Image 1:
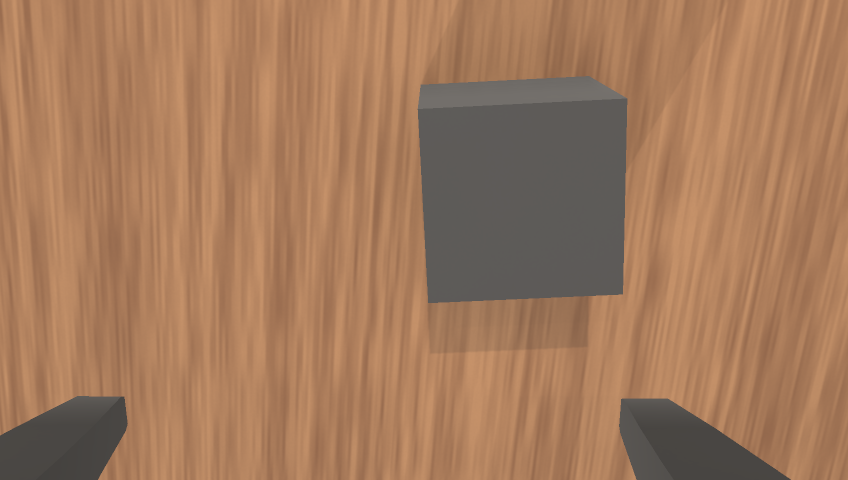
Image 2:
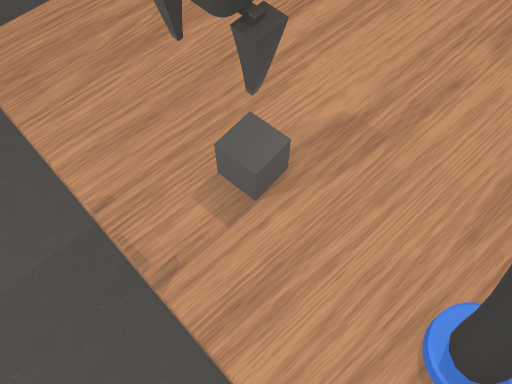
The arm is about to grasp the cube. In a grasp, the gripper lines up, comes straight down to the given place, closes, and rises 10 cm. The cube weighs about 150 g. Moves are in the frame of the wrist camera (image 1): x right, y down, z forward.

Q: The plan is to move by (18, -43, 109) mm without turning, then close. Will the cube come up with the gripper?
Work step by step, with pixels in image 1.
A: Open fingertips: (318, 193) and (593, 194)
Their height above the table: 30 mm
Way in: a finger hits the cube at (610, 224).
Answer: No.

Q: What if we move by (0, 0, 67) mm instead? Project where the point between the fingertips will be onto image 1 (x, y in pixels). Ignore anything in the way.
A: (389, 355)

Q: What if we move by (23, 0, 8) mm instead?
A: (504, 402)

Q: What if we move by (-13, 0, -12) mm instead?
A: (282, 427)
